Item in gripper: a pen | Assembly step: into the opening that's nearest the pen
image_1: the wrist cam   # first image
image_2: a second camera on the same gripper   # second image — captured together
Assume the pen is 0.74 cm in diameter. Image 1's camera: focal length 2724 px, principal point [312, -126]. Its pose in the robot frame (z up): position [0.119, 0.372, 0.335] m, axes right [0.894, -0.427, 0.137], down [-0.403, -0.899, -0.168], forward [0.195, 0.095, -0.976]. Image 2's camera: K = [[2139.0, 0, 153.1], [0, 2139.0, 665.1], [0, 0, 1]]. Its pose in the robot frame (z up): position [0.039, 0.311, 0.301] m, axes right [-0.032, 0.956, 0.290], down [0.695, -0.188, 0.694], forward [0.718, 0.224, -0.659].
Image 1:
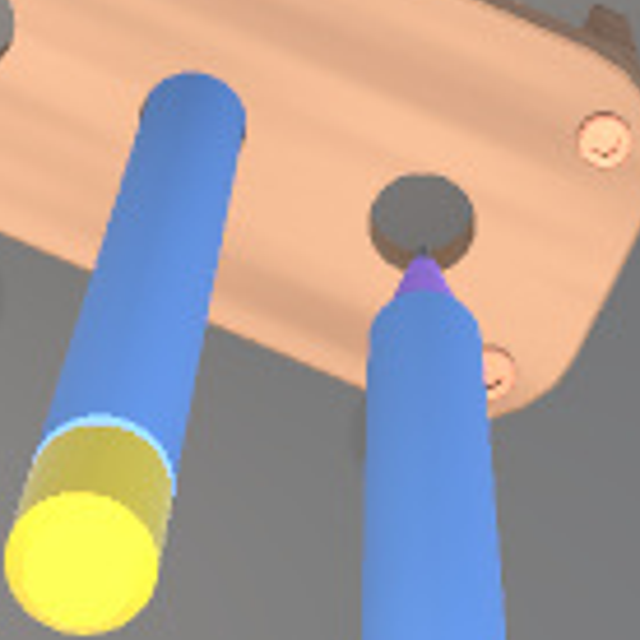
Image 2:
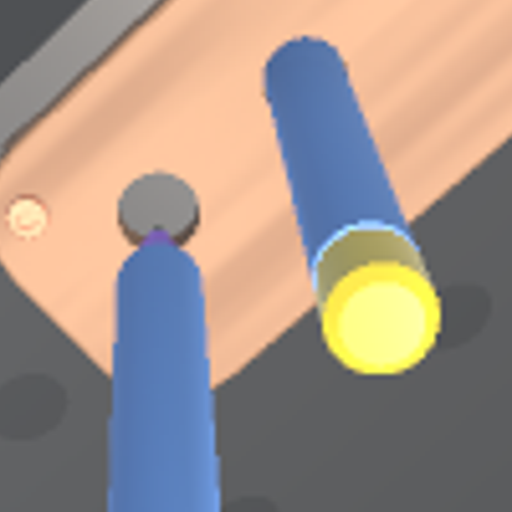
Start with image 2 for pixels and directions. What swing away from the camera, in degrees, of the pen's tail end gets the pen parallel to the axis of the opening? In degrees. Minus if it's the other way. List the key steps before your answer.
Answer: If it were straight, the pen would be seen about 16° from end-on
It's seen about 17° from end-on
Its tail end leans 17 - 16 = 1° further from the camera, so its leading end points nearer to the camera
So: -1

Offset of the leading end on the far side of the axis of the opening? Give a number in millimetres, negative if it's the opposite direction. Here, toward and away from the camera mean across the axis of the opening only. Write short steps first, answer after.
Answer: Image 2: leading end at [158, 228], opening at [158, 213]
Image 1: leading end at [422, 250], opening at [422, 223]
Let g be the gap along the axis, d the offset away from image 2's camera, and s the offset to the right in image 2
s ≈ -0.1 mm
In image 2 it looks 1.3 mm out along the axis: 0.27 g + 0.96 d = 1.3
In image 1 it looks 1.8 mm out along the axis: 0.34 g - 0.39 d - 0.85 s = 1.8
Solving: g = 5.0 mm, d = 0.0 mm
So: 0.0
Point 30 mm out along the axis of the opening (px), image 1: [423, 392]
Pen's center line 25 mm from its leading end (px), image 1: [426, 394]
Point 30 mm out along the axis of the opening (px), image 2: [162, 315]
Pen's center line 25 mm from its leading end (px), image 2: [160, 316]
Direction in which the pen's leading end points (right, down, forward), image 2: [0.00, -0.47, 0.88]
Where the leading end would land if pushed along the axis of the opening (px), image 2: [157, 212]
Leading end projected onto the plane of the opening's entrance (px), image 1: [421, 225]
